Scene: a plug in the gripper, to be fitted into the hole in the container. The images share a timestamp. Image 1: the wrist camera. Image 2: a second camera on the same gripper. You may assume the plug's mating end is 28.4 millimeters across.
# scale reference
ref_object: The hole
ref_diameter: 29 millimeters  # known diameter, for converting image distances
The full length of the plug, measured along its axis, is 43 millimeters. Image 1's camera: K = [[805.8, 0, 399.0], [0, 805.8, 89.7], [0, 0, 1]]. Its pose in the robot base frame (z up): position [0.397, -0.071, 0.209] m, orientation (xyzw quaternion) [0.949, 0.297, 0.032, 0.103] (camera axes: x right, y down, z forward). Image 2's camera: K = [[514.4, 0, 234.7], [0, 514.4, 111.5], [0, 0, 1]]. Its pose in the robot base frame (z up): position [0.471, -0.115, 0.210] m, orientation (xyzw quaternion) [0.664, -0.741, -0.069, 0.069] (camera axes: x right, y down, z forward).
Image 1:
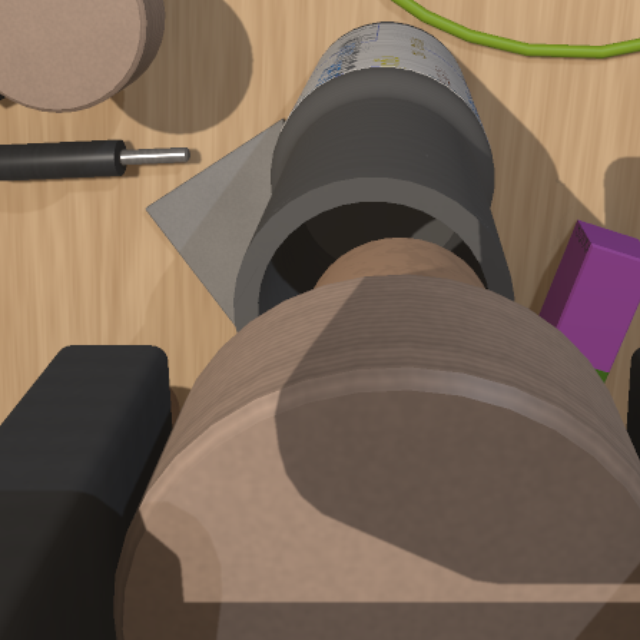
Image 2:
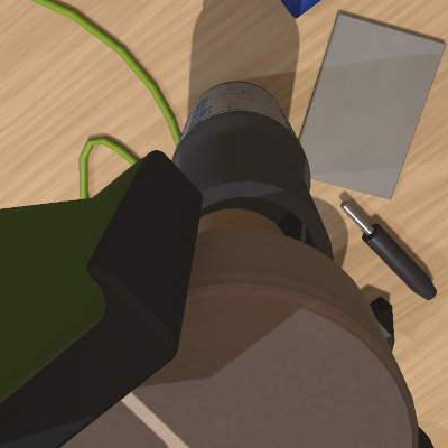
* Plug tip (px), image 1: (399, 324)
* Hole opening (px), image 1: (374, 311)
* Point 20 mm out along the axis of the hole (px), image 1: (367, 407)
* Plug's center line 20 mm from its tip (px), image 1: (399, 428)
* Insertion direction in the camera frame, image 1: [0.00, -0.22, 0.98]
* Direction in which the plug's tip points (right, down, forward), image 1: [0.00, -0.22, 0.98]
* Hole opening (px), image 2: (244, 266)
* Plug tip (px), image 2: (233, 264)
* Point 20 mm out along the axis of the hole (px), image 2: (248, 328)
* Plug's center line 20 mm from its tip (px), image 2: (234, 329)
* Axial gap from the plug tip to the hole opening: 4 mm
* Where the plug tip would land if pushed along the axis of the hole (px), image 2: (233, 255)
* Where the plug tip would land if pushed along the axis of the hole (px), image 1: (399, 310)
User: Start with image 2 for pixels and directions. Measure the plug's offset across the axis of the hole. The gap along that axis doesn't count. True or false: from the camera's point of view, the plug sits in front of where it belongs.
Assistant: True
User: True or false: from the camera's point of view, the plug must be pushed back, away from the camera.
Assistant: True
